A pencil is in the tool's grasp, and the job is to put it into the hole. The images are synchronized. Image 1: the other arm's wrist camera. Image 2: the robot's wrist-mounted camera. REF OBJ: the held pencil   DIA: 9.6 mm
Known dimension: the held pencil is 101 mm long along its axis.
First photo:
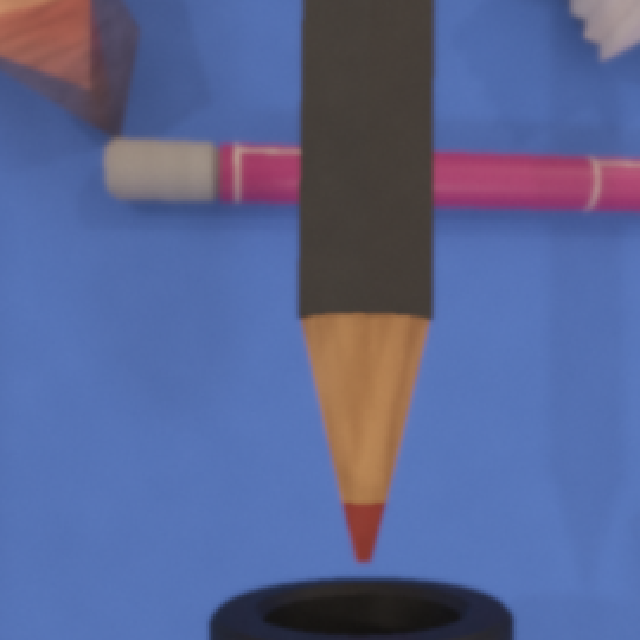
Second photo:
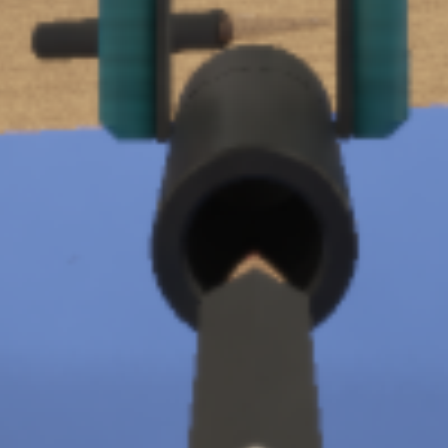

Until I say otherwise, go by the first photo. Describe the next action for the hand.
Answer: It's lined up and straight, so slide it straight in.
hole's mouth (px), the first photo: (363, 606)
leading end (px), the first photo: (363, 561)
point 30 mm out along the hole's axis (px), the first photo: (367, 136)
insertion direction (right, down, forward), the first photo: [0.00, 1.00, -0.07]
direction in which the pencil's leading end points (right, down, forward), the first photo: [0.00, 1.00, -0.07]
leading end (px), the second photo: (254, 259)
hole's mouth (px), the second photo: (254, 248)
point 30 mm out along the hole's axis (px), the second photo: (255, 393)
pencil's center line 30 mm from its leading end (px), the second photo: (255, 410)
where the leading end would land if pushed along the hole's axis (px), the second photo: (254, 248)
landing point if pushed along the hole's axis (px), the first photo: (363, 606)
